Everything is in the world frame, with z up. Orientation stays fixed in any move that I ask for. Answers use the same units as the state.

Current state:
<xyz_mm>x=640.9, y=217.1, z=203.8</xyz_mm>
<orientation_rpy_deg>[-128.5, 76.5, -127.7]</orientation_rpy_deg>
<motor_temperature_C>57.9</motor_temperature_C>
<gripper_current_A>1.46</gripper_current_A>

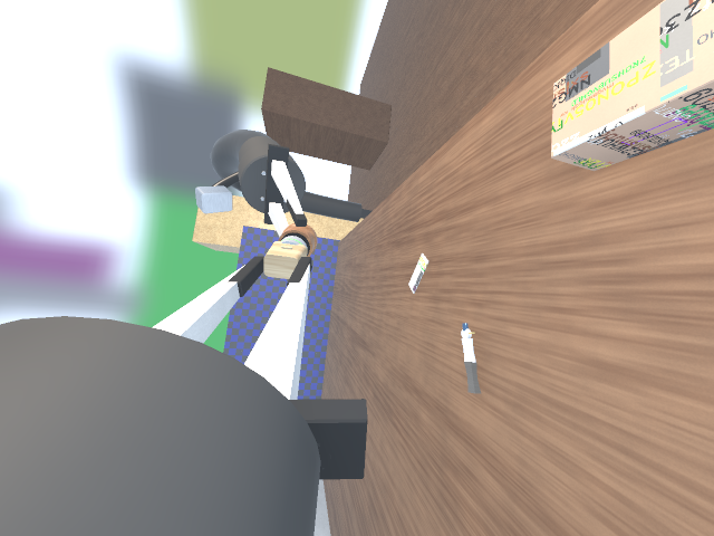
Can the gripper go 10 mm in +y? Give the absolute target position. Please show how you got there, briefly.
Now at x=640.9, y=217.1, z=203.8
Move by x=0.0, y=10.0, z=0.0
x: 640.9 + 0.0 = 640.9
y: 217.1 + 10.0 = 227.1
z: 203.8 + 0.0 = 203.8
=> x=640.9, y=227.1, z=203.8
